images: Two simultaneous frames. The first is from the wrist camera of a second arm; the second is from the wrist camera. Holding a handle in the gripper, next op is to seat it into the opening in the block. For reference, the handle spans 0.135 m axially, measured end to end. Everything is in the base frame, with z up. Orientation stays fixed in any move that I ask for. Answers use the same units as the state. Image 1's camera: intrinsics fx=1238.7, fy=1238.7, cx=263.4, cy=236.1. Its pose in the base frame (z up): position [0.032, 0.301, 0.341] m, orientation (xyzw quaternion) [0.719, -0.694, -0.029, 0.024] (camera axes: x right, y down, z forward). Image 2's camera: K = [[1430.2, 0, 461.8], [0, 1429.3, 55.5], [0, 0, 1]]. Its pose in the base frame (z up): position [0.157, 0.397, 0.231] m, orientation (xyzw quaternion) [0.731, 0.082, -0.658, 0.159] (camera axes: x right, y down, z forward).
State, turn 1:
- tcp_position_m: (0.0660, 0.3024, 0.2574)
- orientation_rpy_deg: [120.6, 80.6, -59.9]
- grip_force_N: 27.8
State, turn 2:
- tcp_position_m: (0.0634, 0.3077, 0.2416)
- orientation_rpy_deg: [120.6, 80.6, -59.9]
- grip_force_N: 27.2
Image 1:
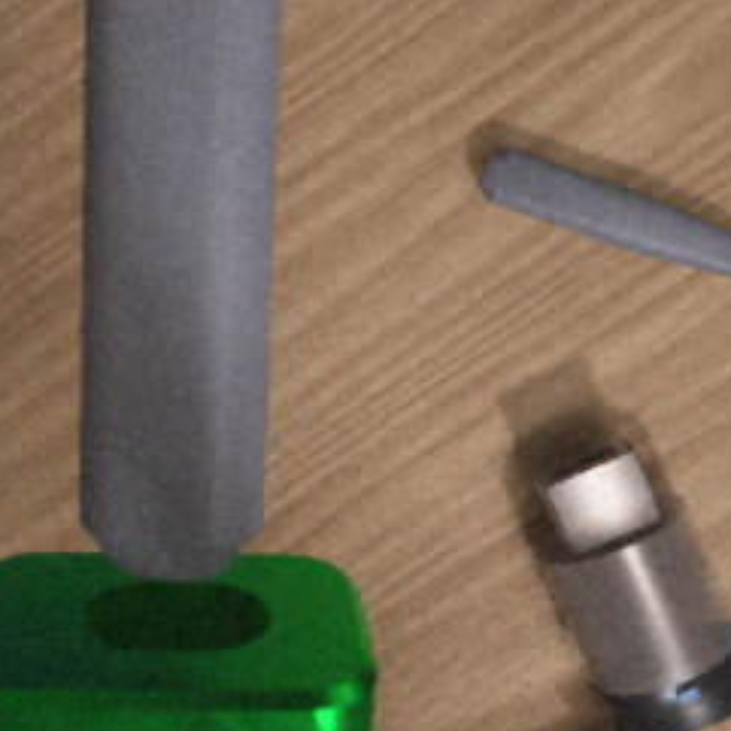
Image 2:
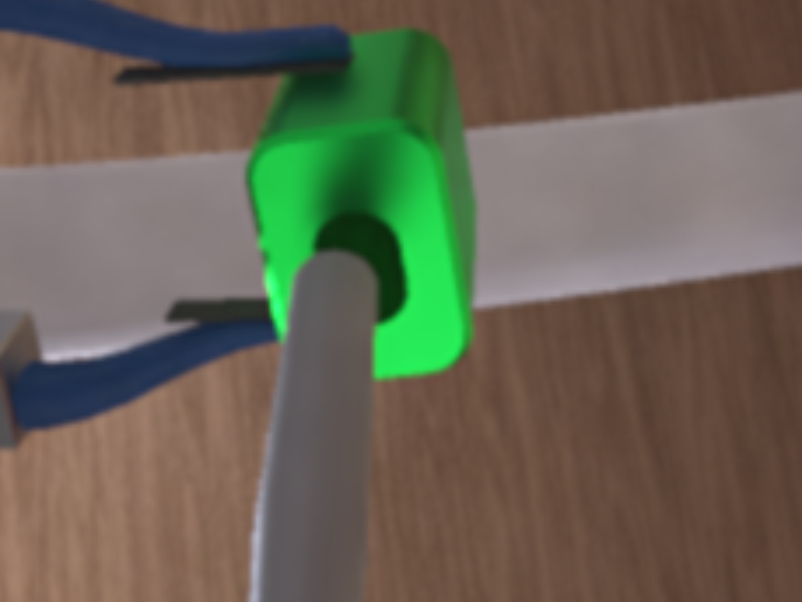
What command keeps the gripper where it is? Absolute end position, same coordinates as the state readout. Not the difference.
(0.0634, 0.3077, 0.2416)

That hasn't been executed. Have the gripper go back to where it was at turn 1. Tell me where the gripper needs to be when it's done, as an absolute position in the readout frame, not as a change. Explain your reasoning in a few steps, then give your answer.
Now at (0.0634, 0.3077, 0.2416)
Move by (0.0026, -0.0053, 0.0158)
x: 0.0634 + 0.0026 = 0.0660
y: 0.3077 - 0.0053 = 0.3024
z: 0.2416 + 0.0158 = 0.2574
=> (0.0660, 0.3024, 0.2574)

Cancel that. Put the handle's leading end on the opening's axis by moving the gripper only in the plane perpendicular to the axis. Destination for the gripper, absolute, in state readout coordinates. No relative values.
(0.0638, 0.3072, 0.2390)
